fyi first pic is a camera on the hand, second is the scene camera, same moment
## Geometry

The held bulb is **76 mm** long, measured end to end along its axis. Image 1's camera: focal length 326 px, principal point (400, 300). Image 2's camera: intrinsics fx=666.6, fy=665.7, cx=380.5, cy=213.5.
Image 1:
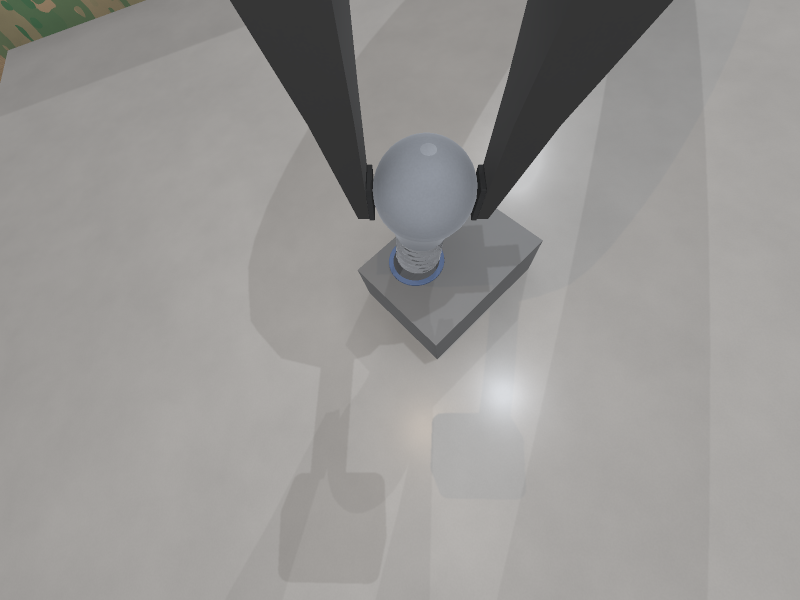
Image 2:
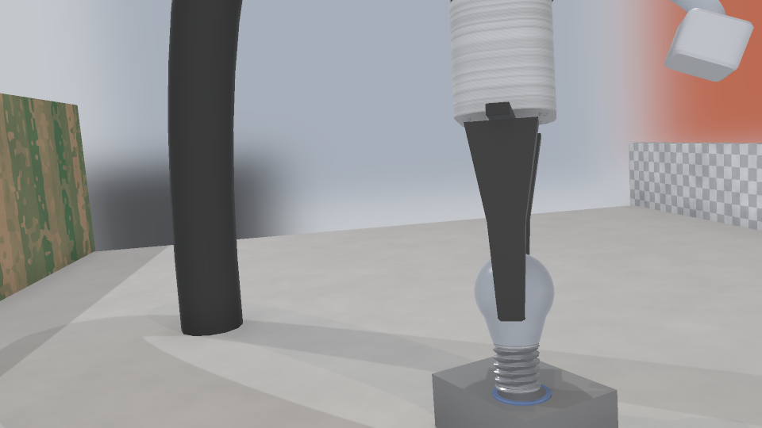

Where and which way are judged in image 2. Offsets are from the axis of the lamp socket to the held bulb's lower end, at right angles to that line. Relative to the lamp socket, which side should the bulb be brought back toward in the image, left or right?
Right
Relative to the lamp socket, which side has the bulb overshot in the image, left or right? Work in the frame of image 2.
Left
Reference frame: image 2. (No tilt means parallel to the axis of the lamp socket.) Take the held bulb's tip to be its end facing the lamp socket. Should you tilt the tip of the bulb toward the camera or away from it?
away
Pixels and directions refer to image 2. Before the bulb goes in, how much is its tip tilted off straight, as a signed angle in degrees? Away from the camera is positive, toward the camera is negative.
-7°
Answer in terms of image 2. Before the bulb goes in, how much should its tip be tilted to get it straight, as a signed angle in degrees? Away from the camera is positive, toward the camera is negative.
+7°
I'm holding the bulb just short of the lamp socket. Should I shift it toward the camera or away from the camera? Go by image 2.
I should shift it toward the camera.
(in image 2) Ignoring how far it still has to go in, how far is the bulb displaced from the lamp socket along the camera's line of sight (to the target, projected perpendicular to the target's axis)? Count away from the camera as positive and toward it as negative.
+1.2 mm
